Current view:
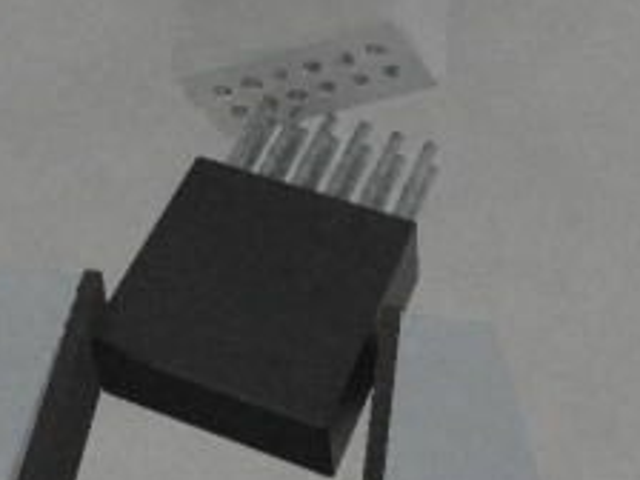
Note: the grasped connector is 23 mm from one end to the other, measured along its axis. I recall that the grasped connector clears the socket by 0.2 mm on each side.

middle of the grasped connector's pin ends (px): (349, 133)
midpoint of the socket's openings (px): (305, 82)
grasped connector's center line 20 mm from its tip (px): (228, 367)
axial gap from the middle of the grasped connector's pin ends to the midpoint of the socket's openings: 2 mm
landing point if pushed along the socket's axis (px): (351, 107)
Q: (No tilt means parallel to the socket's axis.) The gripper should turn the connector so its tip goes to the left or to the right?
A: So the tip goes to the left.
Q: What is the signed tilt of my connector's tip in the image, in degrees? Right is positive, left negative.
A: 18°
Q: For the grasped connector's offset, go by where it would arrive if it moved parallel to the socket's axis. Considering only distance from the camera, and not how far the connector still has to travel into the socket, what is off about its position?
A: It is too far from the camera
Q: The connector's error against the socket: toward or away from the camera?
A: Away
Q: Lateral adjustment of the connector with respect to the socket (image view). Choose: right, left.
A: Left
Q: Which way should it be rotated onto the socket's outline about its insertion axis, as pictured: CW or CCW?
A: CCW
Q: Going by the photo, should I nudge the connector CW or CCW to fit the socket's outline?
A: Nudge it 23° CCW.
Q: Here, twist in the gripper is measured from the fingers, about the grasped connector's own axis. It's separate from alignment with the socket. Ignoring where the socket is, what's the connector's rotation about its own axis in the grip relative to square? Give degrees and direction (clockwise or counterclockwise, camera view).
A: 4° counterclockwise
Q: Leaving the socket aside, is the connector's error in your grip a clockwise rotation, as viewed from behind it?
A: No
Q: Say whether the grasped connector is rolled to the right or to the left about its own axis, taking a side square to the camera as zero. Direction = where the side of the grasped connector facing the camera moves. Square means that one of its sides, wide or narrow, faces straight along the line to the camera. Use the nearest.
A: left
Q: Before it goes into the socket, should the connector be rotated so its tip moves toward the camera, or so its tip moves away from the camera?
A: It should be rotated so its tip moves toward the camera.
